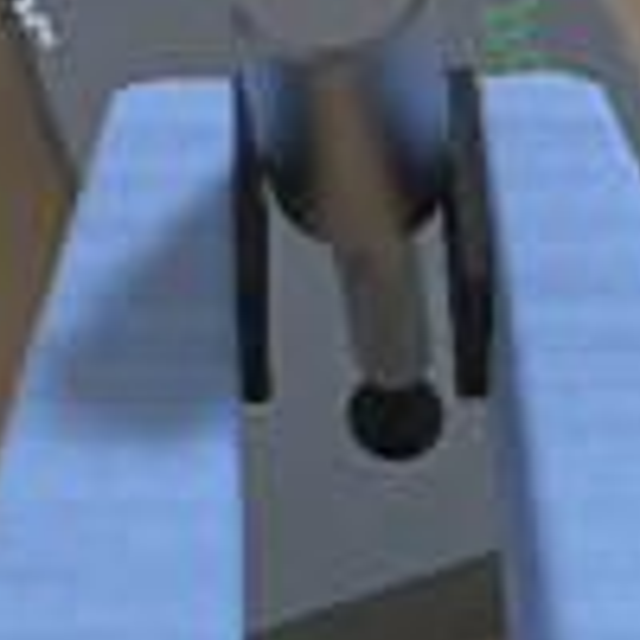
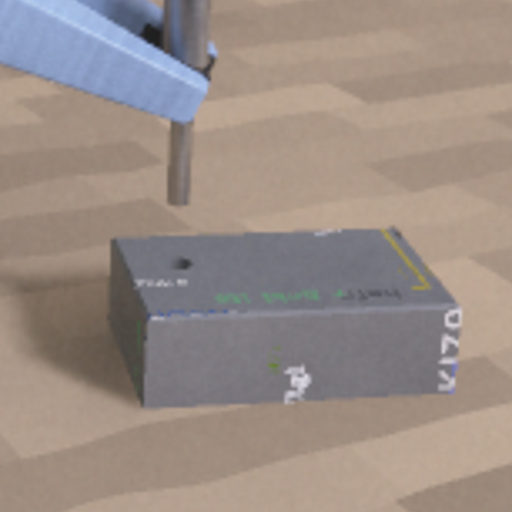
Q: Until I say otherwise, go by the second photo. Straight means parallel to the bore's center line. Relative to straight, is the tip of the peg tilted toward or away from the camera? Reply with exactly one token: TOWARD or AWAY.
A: TOWARD
